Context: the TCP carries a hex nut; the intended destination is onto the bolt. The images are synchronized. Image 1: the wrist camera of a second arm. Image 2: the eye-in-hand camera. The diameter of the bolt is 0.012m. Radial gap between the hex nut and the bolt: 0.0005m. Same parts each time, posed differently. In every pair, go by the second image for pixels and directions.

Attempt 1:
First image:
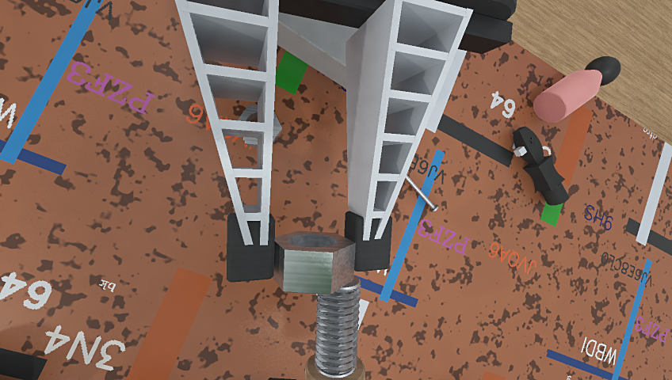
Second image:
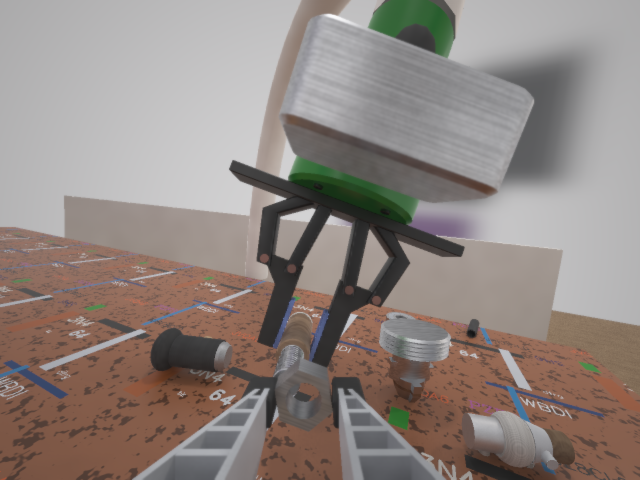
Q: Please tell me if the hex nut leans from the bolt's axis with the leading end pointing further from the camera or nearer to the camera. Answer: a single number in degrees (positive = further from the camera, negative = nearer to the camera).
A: 0
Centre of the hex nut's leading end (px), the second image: (305, 385)
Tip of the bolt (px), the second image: (286, 383)

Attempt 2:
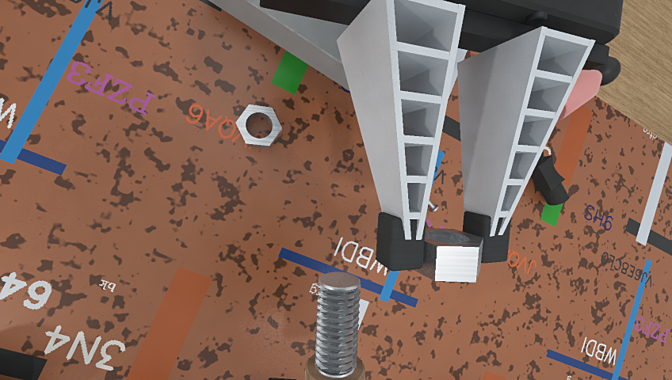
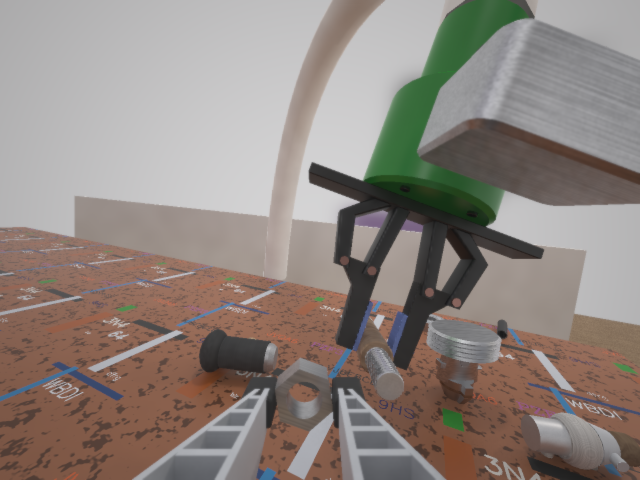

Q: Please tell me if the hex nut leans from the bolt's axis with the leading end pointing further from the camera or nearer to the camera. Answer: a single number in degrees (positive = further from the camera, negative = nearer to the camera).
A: +1

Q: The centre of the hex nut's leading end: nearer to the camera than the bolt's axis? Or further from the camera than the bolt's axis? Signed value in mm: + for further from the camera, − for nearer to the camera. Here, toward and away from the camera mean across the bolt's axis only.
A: -7
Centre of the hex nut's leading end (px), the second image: (304, 385)
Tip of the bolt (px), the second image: (389, 386)

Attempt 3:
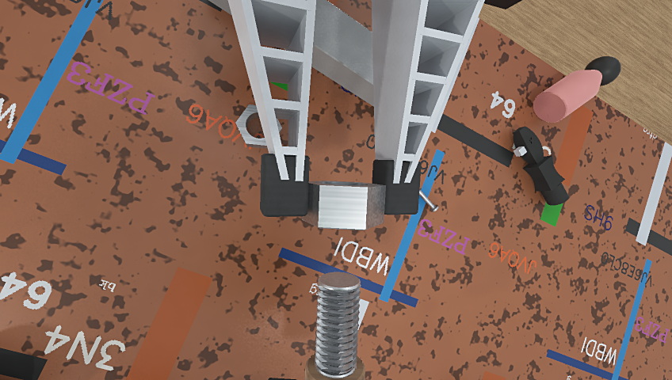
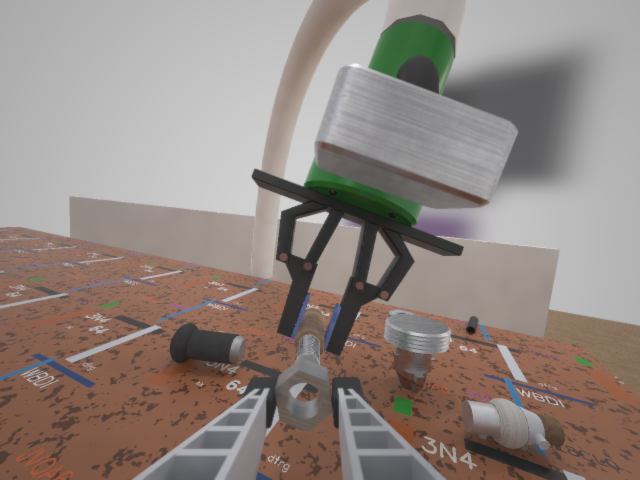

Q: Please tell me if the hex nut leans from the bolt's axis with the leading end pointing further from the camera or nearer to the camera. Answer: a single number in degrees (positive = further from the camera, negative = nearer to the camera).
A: 0

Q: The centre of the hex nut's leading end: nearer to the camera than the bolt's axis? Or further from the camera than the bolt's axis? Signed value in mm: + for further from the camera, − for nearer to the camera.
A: 0
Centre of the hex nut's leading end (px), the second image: (305, 385)
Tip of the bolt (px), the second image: (307, 366)
